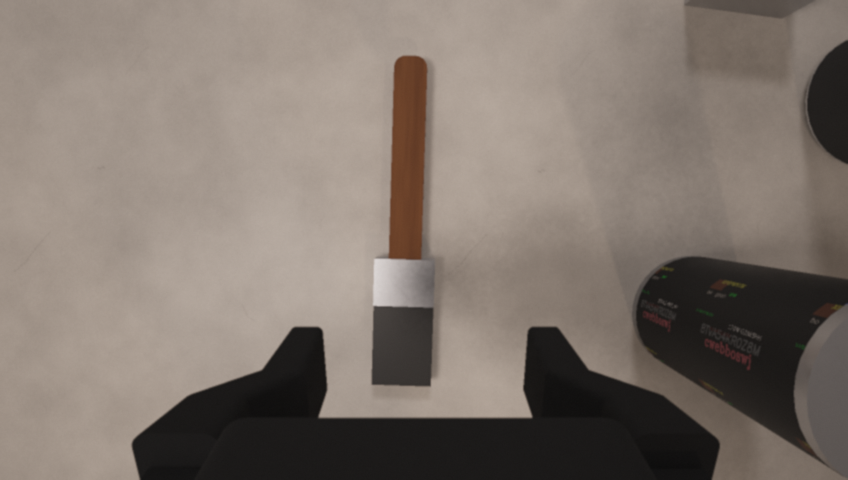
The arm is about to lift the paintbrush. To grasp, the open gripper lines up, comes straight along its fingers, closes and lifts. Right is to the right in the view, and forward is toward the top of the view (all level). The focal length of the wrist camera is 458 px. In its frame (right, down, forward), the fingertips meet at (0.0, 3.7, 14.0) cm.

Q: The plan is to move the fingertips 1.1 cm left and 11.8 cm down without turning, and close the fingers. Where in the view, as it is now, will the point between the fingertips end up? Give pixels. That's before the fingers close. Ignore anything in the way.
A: (405, 293)

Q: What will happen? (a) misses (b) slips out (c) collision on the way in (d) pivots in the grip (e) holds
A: e
